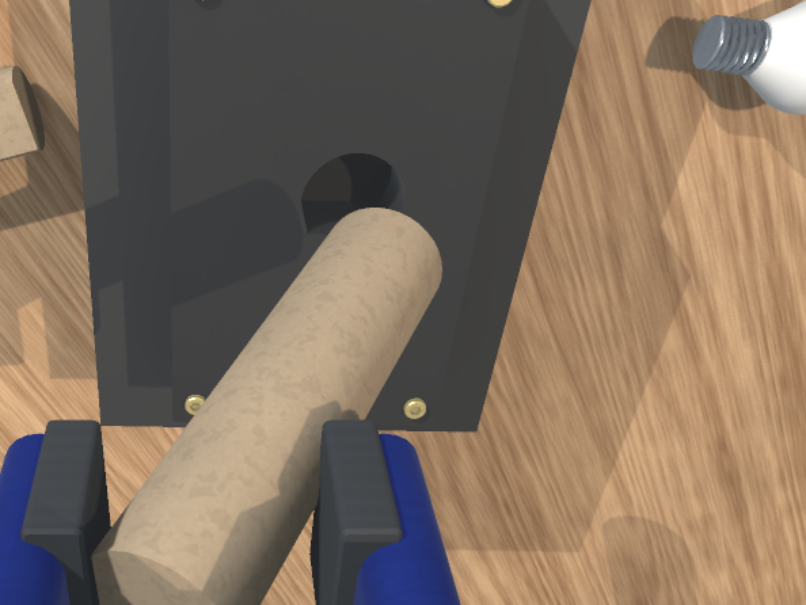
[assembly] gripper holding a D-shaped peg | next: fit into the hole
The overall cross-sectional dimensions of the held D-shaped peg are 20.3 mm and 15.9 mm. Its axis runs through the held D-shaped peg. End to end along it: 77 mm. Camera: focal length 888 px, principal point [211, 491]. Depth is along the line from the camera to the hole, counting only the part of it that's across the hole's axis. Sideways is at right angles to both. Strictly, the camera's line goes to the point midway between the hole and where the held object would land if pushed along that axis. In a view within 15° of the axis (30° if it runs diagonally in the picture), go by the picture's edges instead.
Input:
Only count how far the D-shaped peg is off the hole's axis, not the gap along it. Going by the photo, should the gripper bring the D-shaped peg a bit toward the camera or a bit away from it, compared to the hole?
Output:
A bit away from the camera, 4 mm.

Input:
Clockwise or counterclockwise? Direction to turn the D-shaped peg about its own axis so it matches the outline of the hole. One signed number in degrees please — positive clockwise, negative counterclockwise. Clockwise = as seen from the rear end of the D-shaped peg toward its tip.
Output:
1

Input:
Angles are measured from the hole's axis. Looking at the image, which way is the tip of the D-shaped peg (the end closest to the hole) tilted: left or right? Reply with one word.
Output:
right

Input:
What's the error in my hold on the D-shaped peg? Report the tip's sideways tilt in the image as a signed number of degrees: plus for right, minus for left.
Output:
28°

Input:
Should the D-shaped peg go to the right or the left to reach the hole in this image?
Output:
The left

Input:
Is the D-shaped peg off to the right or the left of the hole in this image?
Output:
The right

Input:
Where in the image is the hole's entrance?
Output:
[352, 205]

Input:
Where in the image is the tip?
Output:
[382, 263]

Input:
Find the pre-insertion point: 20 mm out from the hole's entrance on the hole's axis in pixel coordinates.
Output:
[365, 249]

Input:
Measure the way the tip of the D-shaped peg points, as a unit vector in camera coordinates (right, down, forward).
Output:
[0.45, -0.68, 0.58]

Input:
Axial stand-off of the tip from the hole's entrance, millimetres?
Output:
35 mm

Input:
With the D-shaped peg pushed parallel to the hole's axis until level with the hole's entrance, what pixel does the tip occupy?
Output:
[356, 183]

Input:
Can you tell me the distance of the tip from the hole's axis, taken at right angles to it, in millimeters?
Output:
5 mm
